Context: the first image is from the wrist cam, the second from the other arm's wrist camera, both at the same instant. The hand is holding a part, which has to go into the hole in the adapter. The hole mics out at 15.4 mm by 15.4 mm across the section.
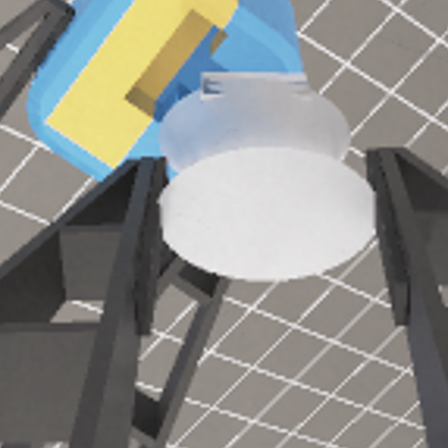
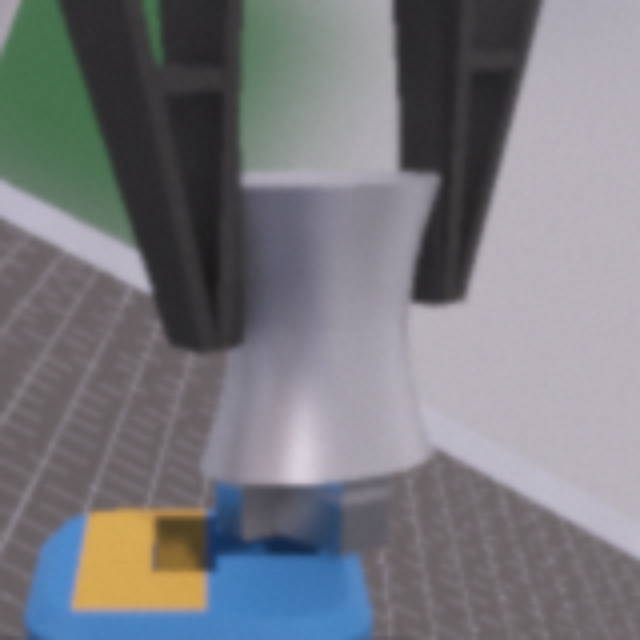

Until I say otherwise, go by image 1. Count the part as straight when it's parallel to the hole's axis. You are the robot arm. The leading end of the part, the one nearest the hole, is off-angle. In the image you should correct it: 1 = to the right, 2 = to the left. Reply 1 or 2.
1
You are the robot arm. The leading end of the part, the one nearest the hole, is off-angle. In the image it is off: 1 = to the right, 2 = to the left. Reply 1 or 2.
2
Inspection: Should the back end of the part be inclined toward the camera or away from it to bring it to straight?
The back end should be inclined 3° away from the camera.
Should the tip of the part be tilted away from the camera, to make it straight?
No
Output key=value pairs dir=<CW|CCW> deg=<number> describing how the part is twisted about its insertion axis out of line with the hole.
dir=CW deg=55
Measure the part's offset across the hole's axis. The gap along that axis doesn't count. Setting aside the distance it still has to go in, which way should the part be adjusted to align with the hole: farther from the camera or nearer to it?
Nearer
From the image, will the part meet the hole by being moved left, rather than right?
Yes
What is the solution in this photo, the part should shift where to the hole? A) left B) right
A
